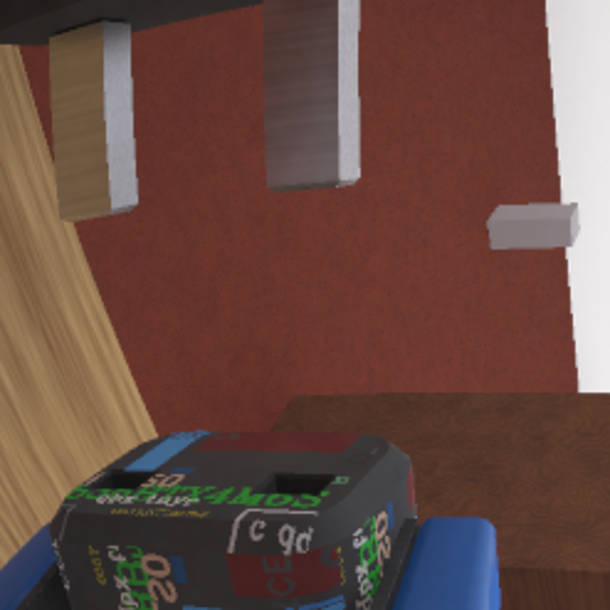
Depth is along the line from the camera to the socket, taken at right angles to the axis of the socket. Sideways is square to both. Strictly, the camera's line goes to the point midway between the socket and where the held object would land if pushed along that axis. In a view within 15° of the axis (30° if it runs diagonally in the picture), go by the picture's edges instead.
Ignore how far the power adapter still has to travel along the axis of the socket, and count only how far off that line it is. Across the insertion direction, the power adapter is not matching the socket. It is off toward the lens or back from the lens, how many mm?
Toward the lens, 10 mm.

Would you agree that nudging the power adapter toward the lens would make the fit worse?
Yes

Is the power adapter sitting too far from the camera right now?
No

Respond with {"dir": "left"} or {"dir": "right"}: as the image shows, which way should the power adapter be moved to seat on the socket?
{"dir": "left"}
